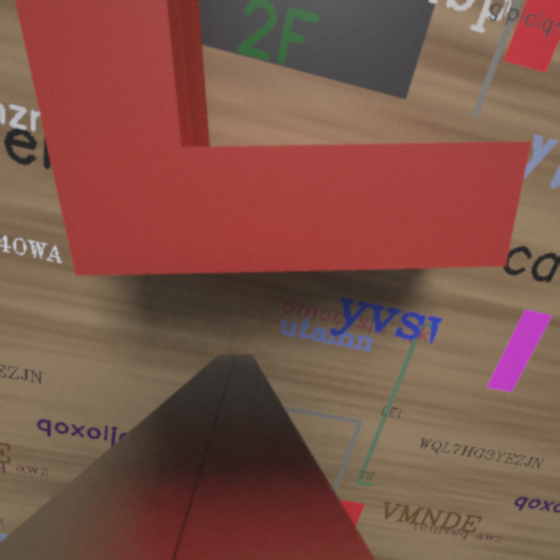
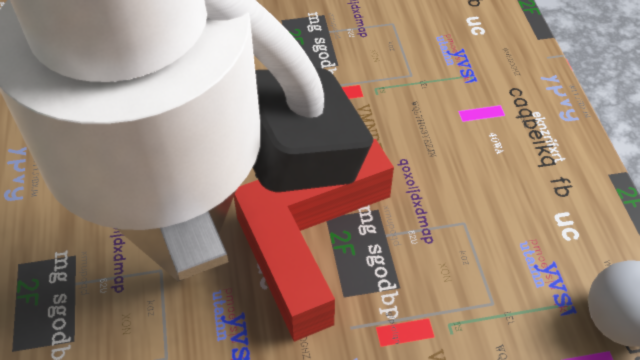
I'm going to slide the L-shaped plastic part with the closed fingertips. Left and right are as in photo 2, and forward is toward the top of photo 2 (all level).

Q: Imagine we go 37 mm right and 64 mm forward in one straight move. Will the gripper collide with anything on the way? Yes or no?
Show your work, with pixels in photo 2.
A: Path of the gripper's tip: (188, 271) to (272, 164)
Height above the table: 8 mm to 8 mm
After 29 mm, a finger hits the L-shaped plastic part at (244, 212).
Answer: Yes
